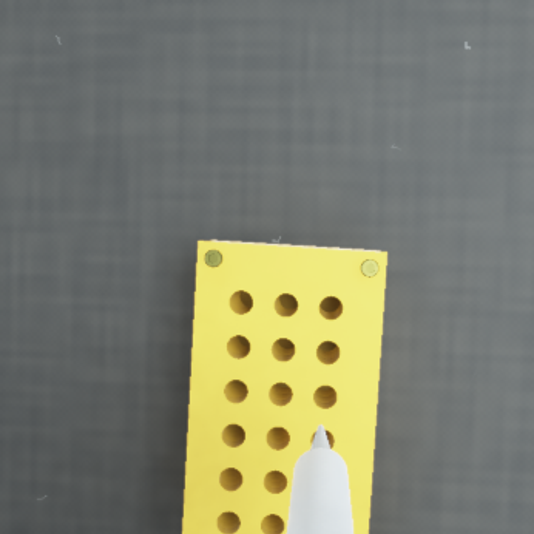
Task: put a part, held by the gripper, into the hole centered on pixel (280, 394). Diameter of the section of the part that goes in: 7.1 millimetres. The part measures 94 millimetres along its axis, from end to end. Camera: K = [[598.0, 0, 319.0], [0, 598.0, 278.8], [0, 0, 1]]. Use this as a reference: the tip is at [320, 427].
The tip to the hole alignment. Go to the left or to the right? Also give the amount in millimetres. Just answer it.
Left, 13.4 mm
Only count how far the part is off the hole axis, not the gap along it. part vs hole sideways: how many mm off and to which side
13.4 mm, right
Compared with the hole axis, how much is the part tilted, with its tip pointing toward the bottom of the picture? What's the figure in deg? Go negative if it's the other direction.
-3
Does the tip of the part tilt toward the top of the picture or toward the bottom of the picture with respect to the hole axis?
Up
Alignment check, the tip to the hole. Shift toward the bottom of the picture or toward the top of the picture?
Down
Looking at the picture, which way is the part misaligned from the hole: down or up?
Up
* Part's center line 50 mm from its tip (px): [320, 522]
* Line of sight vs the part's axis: 19°
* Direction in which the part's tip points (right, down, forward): [0.00, -0.09, 1.00]
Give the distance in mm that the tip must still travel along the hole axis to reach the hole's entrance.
Unclear when looking along the axis: about 40 to 61 mm. A side view would help.
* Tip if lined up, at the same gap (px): [269, 433]
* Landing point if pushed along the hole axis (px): [320, 389]
